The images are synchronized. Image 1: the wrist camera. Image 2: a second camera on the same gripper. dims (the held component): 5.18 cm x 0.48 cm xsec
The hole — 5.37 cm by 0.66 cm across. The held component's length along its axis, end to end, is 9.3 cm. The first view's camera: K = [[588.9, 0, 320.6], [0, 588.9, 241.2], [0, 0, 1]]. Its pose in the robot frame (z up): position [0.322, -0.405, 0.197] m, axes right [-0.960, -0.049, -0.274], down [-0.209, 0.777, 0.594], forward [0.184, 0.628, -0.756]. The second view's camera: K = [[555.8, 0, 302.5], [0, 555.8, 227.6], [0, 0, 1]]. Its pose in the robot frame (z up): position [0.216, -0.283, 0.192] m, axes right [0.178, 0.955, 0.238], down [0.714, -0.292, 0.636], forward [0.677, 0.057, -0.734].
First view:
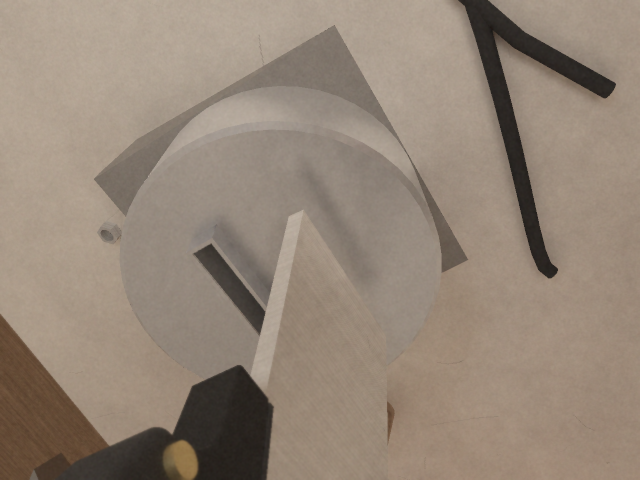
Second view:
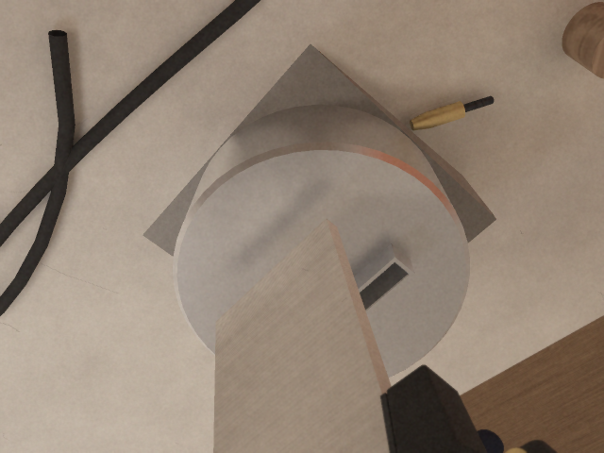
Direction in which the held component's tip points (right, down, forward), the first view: [0.08, -0.56, 0.83]
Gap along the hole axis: 7.7 mm
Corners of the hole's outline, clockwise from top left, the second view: (288,355), (394,263), (408,274), (301,364)
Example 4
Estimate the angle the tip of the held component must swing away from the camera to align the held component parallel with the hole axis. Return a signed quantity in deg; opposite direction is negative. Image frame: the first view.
6
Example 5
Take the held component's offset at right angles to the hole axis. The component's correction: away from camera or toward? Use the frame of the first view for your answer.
Away from the camera.
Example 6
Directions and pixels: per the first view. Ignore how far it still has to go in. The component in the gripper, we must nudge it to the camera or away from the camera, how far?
Away from the camera, 19.2 mm.
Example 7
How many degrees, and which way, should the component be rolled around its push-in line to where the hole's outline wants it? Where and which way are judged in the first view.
2° counterclockwise.
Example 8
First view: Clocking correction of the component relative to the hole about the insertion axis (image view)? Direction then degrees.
CCW 2 deg
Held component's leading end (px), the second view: (274,275)
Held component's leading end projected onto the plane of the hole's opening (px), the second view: (275,262)
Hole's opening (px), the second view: (345,316)
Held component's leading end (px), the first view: (340,278)
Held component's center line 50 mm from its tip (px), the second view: (289,394)
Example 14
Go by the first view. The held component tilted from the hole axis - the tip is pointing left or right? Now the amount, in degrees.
Right, 4°
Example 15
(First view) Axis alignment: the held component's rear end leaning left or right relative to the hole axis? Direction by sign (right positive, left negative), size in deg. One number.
-4
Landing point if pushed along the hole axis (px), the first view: (339,265)
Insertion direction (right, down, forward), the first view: [0.00, -0.47, 0.88]
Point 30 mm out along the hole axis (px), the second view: (352,377)
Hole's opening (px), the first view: (252,311)
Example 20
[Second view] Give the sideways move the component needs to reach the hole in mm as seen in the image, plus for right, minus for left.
+23.7 mm
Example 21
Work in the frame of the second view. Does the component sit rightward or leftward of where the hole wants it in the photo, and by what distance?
Leftward, 23.7 mm
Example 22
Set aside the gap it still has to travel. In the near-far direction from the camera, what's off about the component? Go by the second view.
It's too near the camera.
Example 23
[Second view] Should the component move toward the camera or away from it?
away
